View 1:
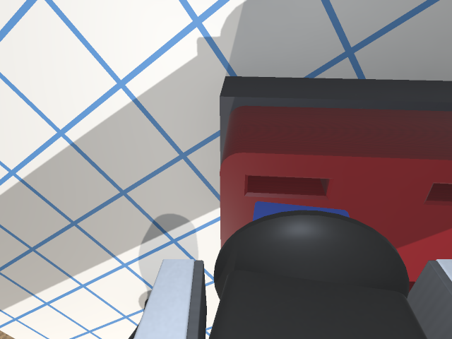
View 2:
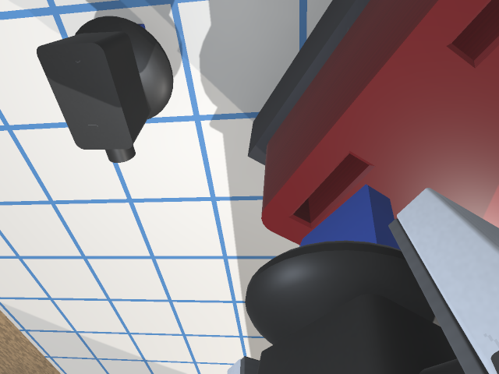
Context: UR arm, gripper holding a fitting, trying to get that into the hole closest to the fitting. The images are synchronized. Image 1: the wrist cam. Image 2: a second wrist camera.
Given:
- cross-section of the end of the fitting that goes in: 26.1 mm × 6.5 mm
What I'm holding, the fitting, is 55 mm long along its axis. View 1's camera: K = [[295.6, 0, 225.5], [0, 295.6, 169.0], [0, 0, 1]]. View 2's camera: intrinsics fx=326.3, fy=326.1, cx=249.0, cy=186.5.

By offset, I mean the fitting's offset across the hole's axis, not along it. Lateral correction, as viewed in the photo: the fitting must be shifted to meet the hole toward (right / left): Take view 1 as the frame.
Left
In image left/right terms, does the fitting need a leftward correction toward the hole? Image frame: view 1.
Yes
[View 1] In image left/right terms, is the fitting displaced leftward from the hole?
No
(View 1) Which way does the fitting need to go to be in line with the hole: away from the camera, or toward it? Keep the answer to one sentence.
It needs to go toward the camera.
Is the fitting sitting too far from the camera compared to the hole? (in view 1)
Yes
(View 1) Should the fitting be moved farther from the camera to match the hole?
No
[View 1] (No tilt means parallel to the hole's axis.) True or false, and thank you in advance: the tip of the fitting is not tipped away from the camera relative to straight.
False
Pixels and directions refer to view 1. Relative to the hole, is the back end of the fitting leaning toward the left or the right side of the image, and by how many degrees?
Toward the left side, 4 degrees
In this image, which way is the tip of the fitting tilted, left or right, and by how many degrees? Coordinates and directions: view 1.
Right, 4 degrees
